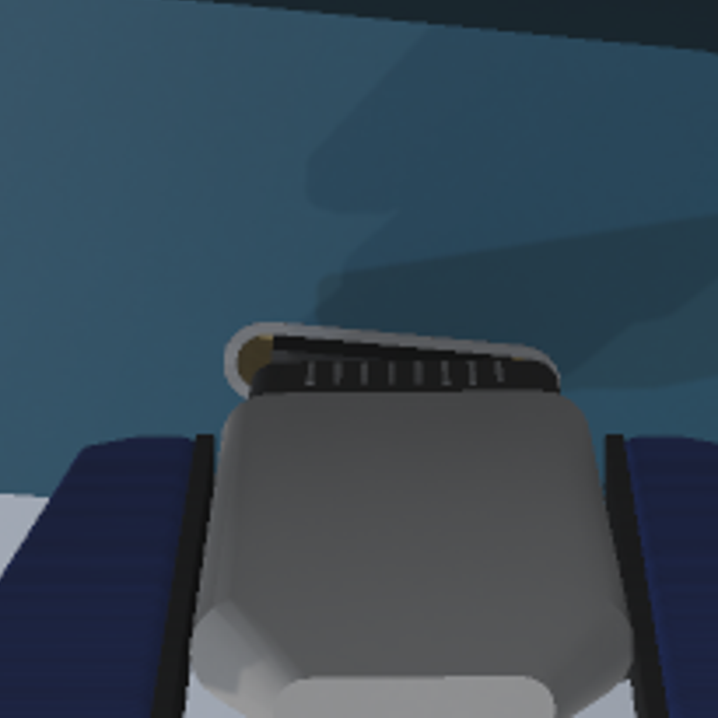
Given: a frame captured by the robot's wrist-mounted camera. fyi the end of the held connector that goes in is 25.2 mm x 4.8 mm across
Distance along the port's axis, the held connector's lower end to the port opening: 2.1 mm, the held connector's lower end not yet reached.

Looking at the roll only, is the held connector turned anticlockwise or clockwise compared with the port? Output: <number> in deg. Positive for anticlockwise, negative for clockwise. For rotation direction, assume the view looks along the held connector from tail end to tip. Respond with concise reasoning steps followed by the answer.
Across its tip, its midline runs from (252,388) to (556,385)
Matched to the port, that would run from (253,372) to (555,400)
So it's rolled about 6° anticlockwise
=> +6
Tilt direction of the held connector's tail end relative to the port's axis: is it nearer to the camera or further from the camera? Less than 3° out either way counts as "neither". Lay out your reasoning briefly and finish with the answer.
Tip at (404,386)
30 mm back along its center line: (411,612)
If it were straight, that would be at (406,653)
The difference has a component of 38.9 px nearer to the camera
At about 12.99 px/mm, that's 38.9 / 12.99 = 3.0 mm
Its tail end leans asin(3.0 / 30) = 6° that way, so its tip points further from the camera
=> nearer
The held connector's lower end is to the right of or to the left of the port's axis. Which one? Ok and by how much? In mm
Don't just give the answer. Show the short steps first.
Tip at (404,386), port at (392,374)
Gap along the axis ≈ 2.1 mm
Pushed straight in, it lands at (404,372)
Its miss has a component of 12.2 px to the right
Scale that way ≈ 12.12 px/mm
Offset = 12.2 / 12.12 = 1.0 mm
=> 1.0 mm right
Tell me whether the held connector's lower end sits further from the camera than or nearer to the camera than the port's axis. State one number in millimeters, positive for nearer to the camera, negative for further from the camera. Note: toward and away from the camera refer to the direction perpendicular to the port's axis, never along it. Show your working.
Tip at (404,386), port at (392,374)
Gap along the axis ≈ 2.1 mm
Pushed straight in, it lands at (404,372)
Its miss has a component of 2.3 px nearer to the camera
Scale that way ≈ 10.8 px/mm
Offset = 2.3 / 10.8 = 0.2 mm
=> +0.2
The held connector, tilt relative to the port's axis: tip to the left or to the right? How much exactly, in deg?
1° left
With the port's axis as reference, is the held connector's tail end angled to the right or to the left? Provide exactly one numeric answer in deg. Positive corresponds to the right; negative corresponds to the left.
+1
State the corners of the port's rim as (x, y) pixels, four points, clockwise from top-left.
(242,330), (548,359), (540,417), (236,389)
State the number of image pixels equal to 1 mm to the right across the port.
12.1
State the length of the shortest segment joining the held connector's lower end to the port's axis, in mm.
1.0
